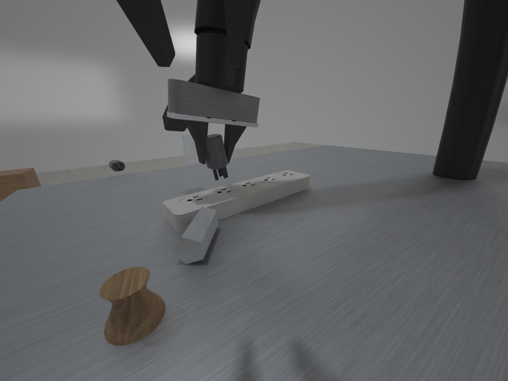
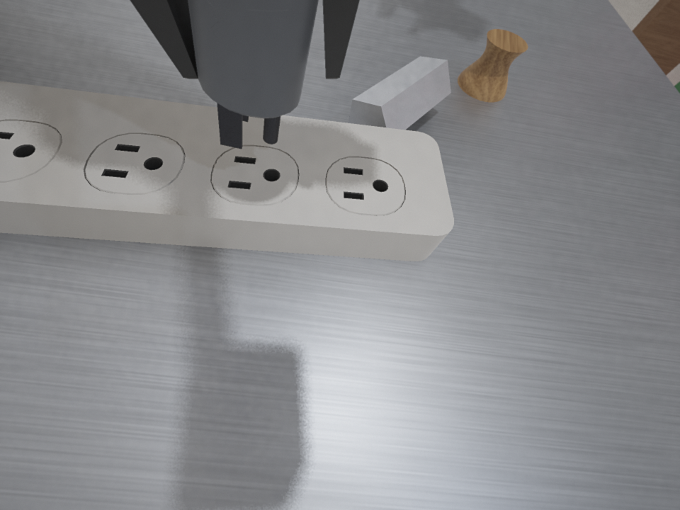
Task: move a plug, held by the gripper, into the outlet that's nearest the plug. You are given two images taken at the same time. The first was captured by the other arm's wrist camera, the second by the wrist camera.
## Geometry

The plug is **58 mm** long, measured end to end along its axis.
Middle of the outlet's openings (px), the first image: (223, 191)
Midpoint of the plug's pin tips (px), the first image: (220, 178)
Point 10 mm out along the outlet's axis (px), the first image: (222, 184)
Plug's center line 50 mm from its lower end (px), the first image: (211, 142)
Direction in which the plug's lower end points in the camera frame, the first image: [0.15, 0.89, 0.42]
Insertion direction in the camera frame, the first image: [0.04, 0.94, 0.33]
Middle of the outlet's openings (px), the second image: (256, 173)
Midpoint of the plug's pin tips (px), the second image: (251, 136)
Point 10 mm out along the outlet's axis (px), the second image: (252, 153)
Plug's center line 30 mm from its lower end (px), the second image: (255, 34)
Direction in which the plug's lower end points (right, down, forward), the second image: [-0.28, 0.45, 0.84]
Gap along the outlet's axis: 19.0 mm
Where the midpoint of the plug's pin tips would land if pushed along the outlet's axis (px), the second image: (258, 177)
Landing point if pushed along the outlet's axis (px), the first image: (221, 191)

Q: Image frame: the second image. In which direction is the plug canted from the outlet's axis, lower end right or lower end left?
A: Left

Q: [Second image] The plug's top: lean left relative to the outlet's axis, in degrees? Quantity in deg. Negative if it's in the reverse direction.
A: -9

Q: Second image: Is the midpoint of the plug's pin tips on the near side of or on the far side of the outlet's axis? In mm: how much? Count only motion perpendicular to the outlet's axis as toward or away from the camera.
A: Near side, 1.8 mm

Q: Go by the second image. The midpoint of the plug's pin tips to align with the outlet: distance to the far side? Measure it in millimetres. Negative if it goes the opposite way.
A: +1.8
